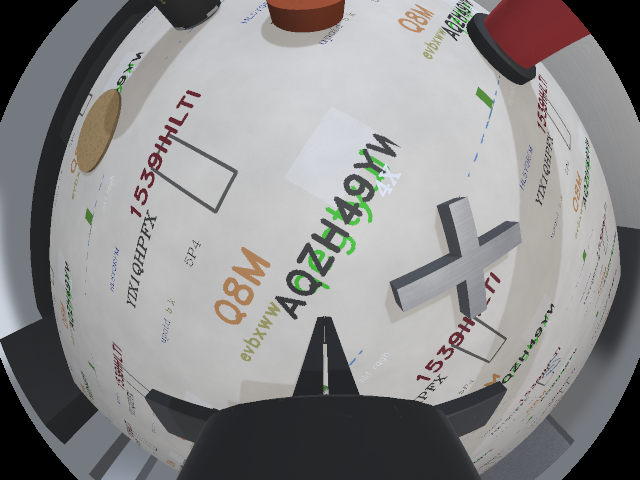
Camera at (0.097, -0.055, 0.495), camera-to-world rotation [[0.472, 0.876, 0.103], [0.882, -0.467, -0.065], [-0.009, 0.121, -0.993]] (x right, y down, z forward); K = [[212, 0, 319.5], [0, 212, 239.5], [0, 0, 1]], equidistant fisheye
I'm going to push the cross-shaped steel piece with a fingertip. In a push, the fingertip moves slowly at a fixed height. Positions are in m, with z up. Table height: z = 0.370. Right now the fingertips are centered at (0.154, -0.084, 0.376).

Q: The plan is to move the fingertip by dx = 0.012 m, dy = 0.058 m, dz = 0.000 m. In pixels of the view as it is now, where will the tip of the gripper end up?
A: (413, 291)

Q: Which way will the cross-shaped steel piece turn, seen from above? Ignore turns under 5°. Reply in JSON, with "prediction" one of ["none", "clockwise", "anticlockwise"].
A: {"prediction": "none"}
